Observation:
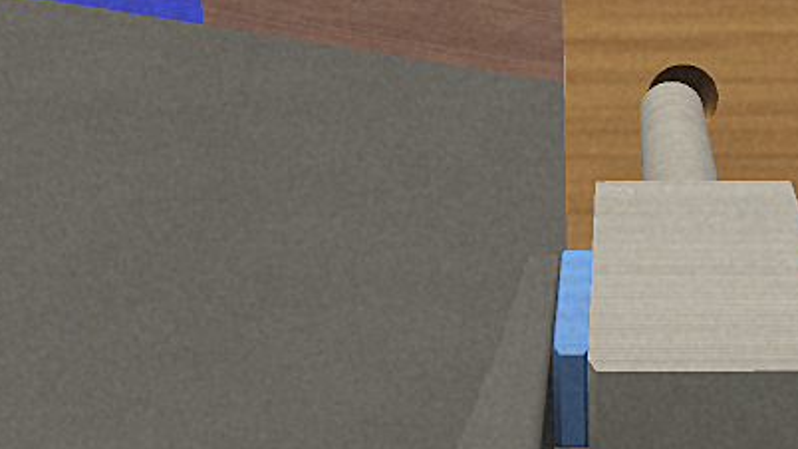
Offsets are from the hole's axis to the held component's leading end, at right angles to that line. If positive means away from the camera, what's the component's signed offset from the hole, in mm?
-1 mm
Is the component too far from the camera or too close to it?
Too close to the camera, by 1 mm.
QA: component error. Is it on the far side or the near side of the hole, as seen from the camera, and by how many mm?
Near side, 1 mm
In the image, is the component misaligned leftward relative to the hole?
Yes
